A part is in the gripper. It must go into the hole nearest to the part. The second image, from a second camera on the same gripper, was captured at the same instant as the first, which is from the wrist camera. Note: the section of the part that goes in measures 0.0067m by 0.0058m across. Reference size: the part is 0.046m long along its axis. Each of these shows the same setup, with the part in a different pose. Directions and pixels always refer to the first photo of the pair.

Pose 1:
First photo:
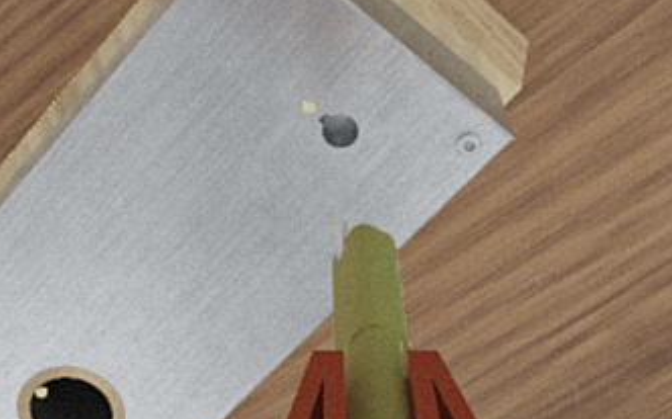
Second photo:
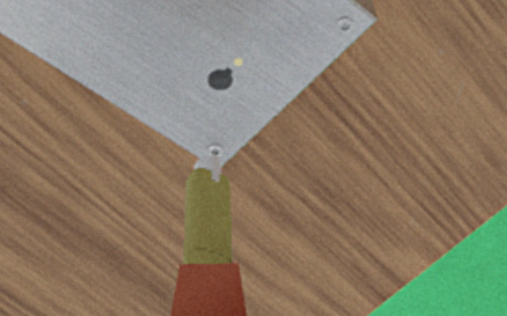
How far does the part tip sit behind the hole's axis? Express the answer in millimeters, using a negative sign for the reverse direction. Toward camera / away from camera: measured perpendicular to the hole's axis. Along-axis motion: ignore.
2.8
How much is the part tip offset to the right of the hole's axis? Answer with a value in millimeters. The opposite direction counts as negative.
3.7
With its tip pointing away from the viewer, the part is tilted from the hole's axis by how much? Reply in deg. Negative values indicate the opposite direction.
0
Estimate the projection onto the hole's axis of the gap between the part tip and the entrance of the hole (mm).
28.5 mm

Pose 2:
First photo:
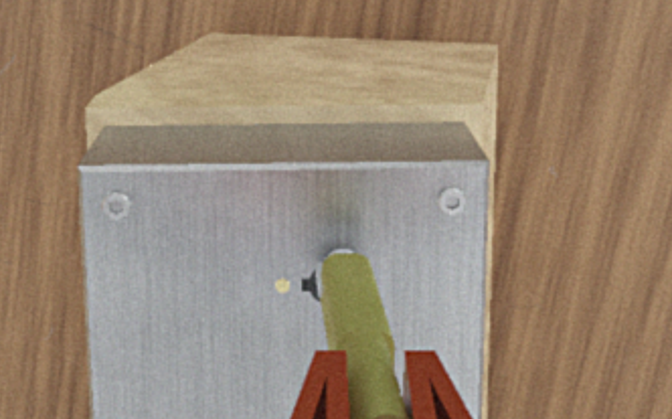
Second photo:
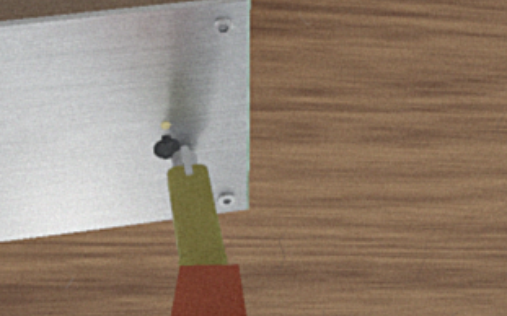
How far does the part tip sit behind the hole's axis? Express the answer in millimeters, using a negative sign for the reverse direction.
-3.2
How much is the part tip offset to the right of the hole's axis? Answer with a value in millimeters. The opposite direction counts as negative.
2.0
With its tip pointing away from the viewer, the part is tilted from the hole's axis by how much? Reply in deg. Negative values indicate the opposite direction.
0
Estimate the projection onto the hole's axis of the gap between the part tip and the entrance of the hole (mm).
1.8 mm

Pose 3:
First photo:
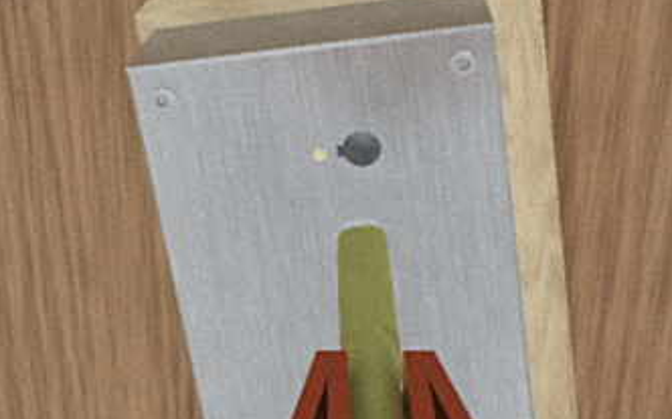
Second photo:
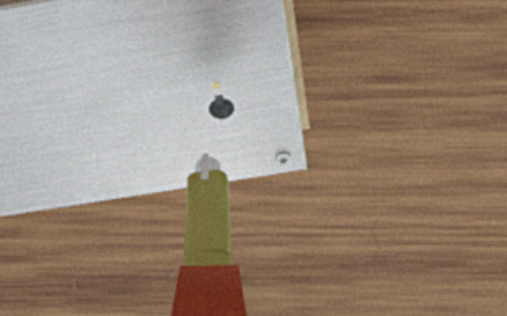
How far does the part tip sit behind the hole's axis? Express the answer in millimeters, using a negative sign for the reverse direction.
3.6
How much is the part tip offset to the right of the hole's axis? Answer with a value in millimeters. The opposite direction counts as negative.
0.7
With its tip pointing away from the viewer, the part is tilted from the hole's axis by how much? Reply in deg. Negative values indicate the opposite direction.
-1
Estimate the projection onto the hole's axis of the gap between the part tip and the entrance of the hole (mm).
21.3 mm

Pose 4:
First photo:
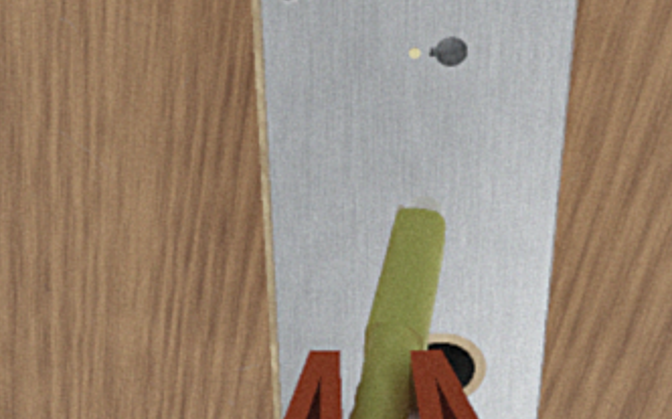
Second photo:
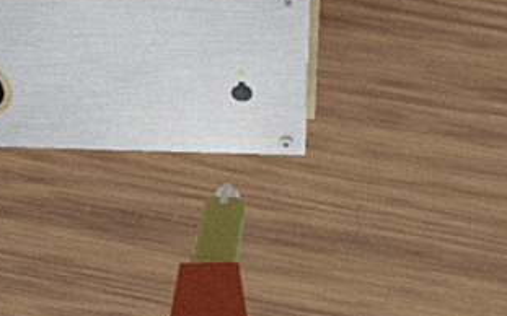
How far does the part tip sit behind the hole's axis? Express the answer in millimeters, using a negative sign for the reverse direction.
-3.0
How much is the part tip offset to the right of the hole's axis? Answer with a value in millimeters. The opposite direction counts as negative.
-9.5
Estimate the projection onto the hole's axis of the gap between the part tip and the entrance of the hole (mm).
52.8 mm

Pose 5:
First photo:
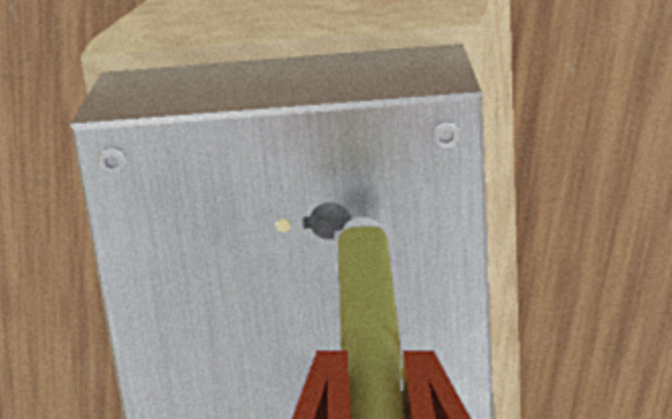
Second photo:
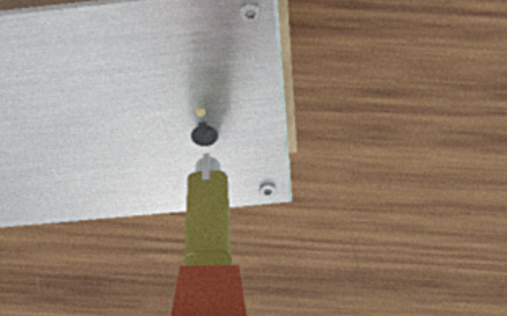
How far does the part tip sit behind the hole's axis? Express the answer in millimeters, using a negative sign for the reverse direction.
-0.4
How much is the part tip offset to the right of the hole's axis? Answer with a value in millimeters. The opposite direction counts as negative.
4.5
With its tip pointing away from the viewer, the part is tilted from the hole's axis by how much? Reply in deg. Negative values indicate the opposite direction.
0
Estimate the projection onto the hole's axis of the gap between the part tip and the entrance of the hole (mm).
4.8 mm
